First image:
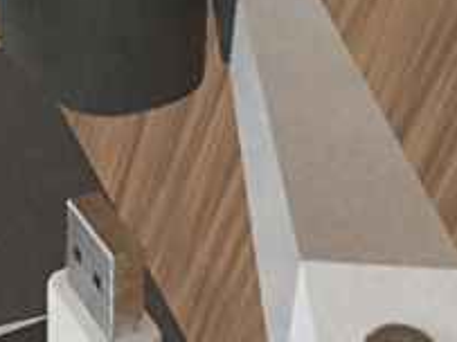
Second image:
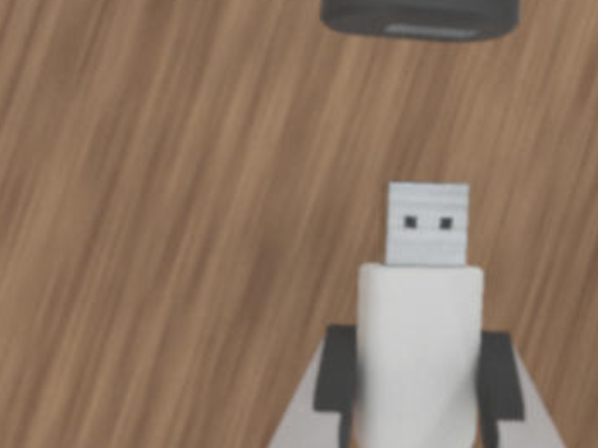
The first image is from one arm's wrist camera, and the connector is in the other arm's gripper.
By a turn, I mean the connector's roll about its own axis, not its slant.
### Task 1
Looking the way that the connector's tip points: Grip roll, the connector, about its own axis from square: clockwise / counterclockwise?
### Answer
Clockwise
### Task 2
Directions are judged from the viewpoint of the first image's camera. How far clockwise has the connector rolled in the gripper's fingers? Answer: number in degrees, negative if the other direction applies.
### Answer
-17
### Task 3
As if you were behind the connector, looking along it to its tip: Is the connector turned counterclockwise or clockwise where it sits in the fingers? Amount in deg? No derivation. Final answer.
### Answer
17° clockwise
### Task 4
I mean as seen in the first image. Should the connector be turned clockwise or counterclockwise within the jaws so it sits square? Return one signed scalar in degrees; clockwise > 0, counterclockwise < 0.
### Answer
17
